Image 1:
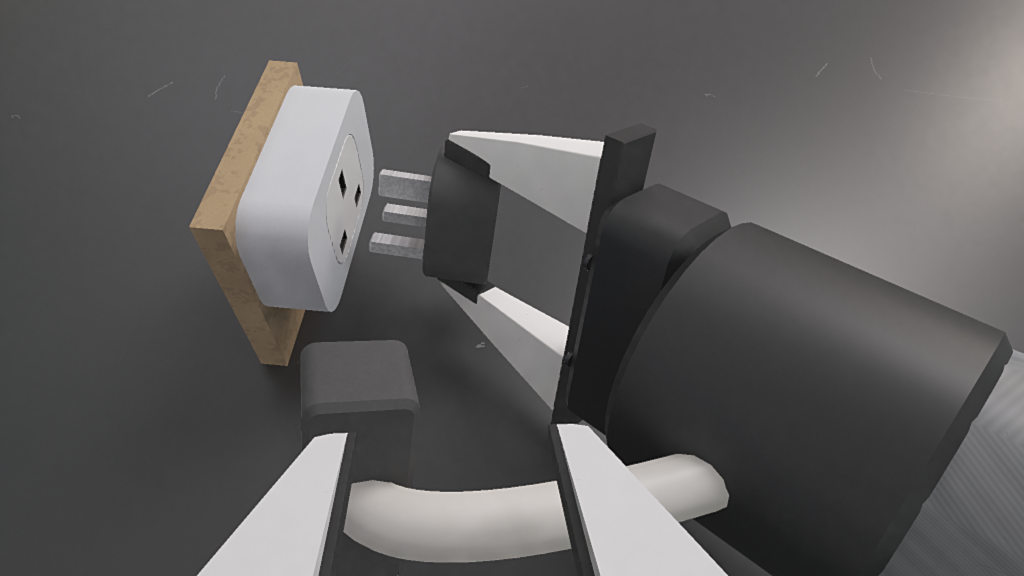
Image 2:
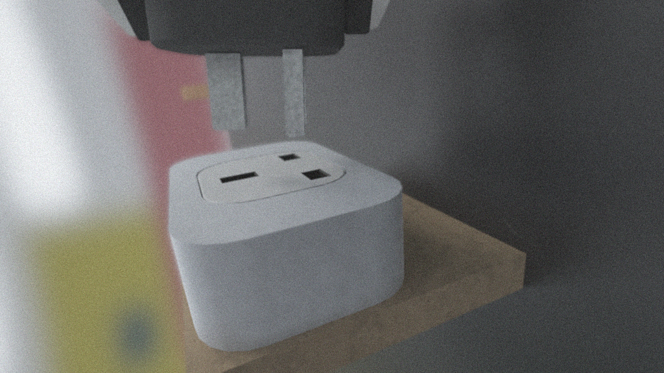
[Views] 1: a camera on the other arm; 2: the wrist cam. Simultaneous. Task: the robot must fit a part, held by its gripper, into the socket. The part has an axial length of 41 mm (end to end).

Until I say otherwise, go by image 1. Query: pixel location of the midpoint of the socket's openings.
(346, 199)

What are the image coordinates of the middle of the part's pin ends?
(378, 202)

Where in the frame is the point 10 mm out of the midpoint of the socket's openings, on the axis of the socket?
(375, 201)

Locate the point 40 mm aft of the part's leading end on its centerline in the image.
(494, 219)

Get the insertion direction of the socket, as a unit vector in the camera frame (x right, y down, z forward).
[-1.00, -0.09, 0.05]

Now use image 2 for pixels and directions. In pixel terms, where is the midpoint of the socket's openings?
(267, 171)

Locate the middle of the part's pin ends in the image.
(260, 129)

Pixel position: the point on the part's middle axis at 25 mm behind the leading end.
(254, 22)

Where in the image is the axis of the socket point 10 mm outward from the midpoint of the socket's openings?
(261, 134)

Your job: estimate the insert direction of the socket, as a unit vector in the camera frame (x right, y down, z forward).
[0.09, 0.94, 0.33]

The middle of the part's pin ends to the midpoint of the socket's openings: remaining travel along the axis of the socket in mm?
11 mm

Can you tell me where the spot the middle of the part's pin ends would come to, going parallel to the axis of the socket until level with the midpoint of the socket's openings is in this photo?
(267, 171)

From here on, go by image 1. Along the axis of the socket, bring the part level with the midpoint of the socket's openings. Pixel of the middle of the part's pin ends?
(346, 199)

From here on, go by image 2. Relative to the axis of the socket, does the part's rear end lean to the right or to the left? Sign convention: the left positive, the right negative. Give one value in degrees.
-5.3

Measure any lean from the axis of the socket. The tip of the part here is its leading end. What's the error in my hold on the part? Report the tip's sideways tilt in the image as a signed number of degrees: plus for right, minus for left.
-5.3°

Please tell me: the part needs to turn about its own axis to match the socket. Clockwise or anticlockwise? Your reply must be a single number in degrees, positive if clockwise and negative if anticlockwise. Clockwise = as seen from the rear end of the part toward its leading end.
-21.0

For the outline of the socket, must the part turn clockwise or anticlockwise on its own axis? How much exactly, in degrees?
Anticlockwise, 21.0°

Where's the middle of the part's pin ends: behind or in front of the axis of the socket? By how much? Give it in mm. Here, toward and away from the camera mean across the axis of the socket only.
0 mm
